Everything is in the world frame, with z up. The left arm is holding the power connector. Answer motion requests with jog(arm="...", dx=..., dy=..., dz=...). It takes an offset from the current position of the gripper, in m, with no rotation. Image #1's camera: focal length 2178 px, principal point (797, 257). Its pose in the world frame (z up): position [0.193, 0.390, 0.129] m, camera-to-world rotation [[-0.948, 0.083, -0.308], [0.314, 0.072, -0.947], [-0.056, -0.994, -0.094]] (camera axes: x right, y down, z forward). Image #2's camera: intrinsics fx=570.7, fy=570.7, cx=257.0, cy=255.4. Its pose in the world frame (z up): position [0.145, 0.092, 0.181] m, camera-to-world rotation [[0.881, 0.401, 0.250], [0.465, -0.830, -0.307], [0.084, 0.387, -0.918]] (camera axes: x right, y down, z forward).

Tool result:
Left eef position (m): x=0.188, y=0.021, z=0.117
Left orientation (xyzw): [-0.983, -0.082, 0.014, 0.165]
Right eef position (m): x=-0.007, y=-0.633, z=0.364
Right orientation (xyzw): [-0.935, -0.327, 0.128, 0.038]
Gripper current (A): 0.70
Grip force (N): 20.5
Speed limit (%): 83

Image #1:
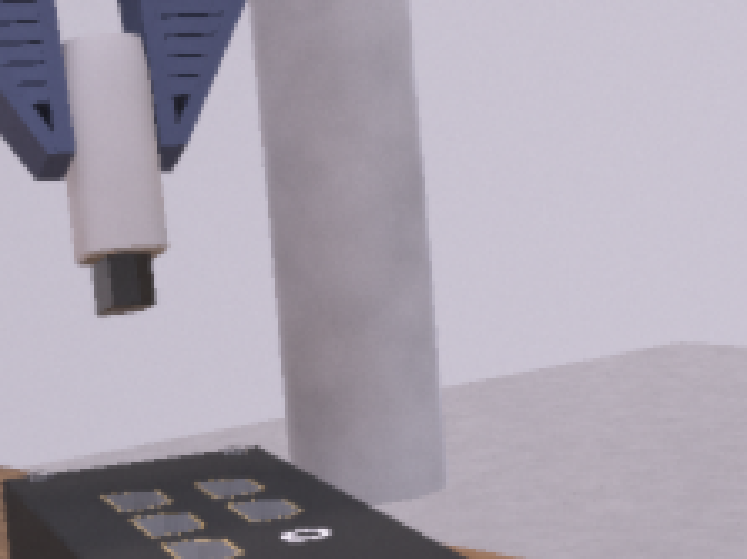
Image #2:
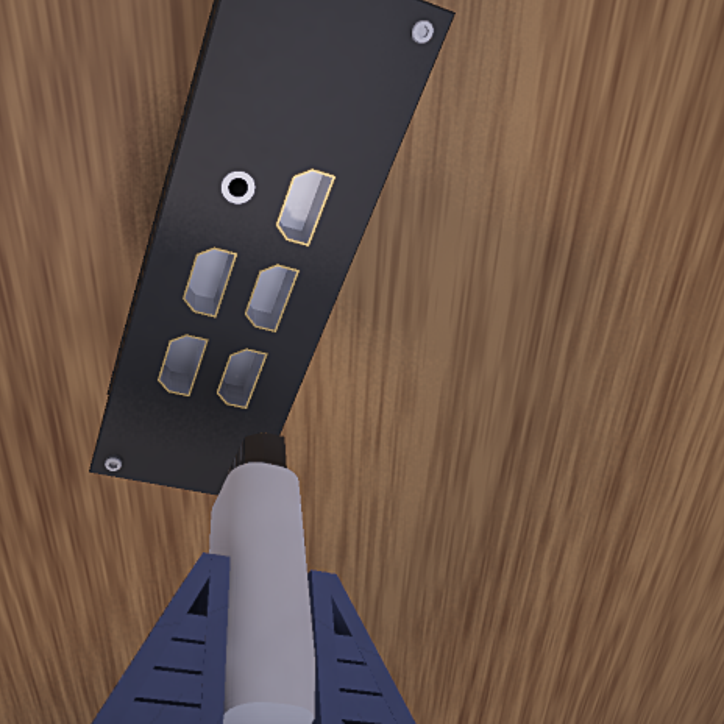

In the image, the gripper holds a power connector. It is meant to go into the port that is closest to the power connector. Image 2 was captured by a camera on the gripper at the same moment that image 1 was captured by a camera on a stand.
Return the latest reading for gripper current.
0.70 A
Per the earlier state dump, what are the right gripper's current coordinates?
x=-0.007, y=-0.633, z=0.364
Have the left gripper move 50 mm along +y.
jog(arm="left", dx=0.000, dy=0.050, dz=0.000)
